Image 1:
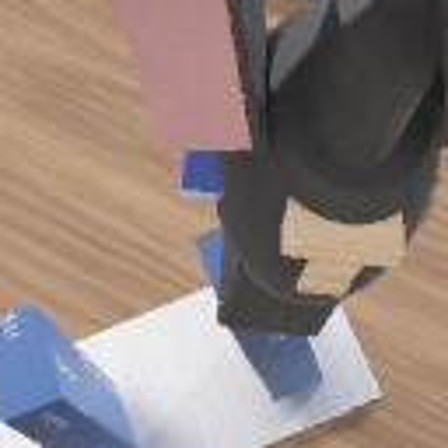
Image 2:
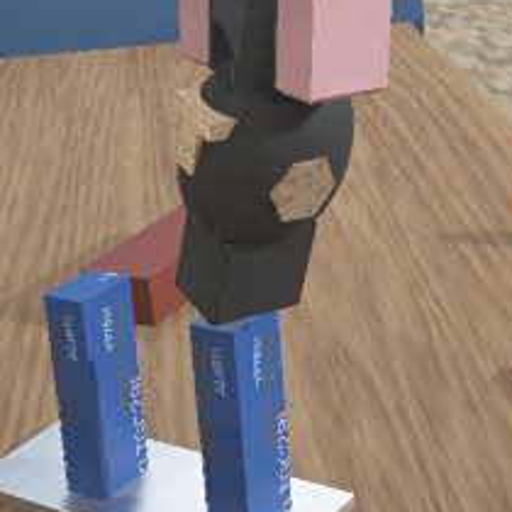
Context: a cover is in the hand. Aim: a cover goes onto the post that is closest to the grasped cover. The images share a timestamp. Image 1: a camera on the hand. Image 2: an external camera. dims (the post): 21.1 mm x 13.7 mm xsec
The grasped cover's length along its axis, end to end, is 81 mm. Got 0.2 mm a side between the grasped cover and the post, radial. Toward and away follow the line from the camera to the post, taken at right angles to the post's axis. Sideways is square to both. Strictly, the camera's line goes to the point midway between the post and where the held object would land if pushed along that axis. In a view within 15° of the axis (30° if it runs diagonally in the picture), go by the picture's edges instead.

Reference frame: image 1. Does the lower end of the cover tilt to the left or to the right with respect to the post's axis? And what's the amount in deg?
Left, 19 degrees

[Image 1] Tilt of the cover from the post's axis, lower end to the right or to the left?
Left

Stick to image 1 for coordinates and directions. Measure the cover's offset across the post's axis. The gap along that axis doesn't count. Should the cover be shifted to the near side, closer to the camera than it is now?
No

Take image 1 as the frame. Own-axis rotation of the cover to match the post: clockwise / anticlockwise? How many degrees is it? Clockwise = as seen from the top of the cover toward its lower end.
Anticlockwise, 24 degrees
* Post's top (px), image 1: (242, 268)
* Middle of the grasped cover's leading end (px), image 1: (271, 266)
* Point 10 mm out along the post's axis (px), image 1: (233, 249)
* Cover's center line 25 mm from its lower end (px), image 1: (299, 207)
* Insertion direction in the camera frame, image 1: [0.08, 0.45, 0.89]
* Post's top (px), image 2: (233, 313)
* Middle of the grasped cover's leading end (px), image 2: (237, 294)
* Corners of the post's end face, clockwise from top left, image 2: (188, 324), (234, 295), (277, 303), (233, 333)
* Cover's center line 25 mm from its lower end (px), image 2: (253, 211)
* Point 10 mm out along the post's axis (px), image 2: (230, 277)
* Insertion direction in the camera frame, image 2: [0.08, 0.96, 0.27]
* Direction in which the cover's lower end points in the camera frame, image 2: [-0.14, 0.86, 0.50]
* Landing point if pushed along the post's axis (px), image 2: (239, 324)
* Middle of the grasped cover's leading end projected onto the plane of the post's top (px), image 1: (277, 282)
